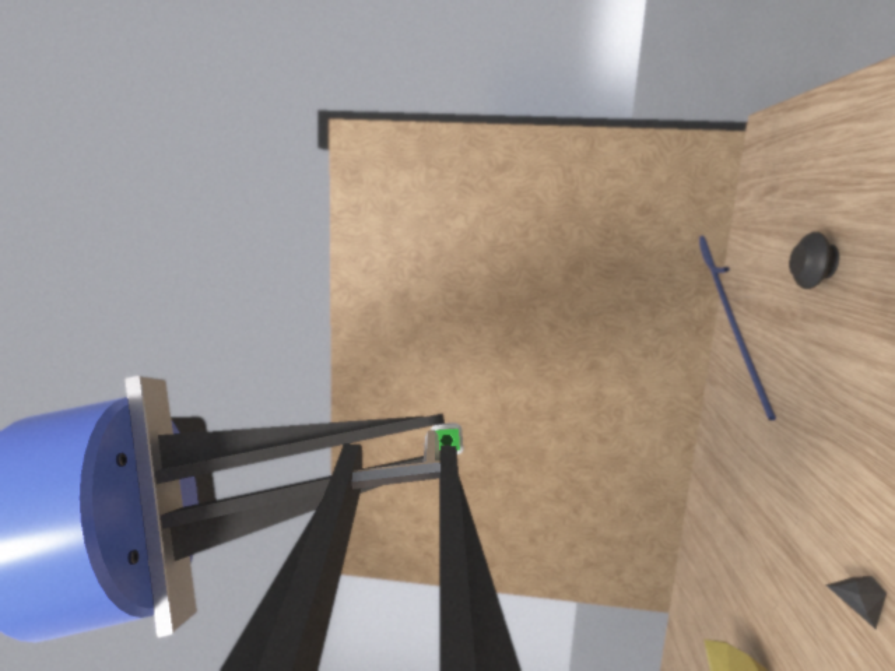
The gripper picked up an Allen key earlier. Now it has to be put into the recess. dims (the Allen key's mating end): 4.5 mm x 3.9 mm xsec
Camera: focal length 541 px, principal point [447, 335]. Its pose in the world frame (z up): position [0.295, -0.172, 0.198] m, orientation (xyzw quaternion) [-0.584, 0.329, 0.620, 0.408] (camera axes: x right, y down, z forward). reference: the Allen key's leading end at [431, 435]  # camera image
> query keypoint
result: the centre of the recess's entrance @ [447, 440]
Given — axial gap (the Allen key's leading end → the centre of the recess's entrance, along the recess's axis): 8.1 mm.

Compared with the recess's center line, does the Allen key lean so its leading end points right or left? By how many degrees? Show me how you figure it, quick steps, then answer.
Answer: Leading end at [431, 435]
50 mm back along its center line: [431, 466]
If it were straight, that would be at [427, 443]
The difference has a component of 3.9 px right
At about 4.02 px/mm, that's 3.9 / 4.02 = 1.0 mm
Its tail end leans asin(1.0 / 50) = 1° that way, so its leading end points left
Answer: Left, 1°

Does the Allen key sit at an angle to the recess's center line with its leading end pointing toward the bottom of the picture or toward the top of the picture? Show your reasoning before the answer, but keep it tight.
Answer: Leading end at [431, 435]
50 mm back along its center line: [431, 466]
If it were straight, that would be at [427, 443]
The difference has a component of 23.4 px toward the bottom of the picture
At about 4.1 px/mm, that's 23.4 / 4.1 = 5.7 mm
Its tail end leans asin(5.7 / 50) = 7° that way, so its leading end points toward the top of the picture
Answer: Up

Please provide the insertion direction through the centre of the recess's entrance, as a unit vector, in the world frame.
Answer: [-0.58, 0.81, 0.10]

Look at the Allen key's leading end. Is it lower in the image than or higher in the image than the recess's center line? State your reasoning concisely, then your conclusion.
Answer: Leading end at [431, 435], recess at [447, 440]
Gap along the axis ≈ 8.1 mm
Pushed straight in, it lands at [432, 434]
Its miss has a component of 5.9 px toward the top of the picture
Scale that way ≈ 2.86 px/mm
Offset = 5.9 / 2.86 = 2.1 mm
Answer: Higher
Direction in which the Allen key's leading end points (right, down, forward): [-0.03, 0.03, 1.00]
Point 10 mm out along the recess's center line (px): [447, 442]
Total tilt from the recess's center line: 7°
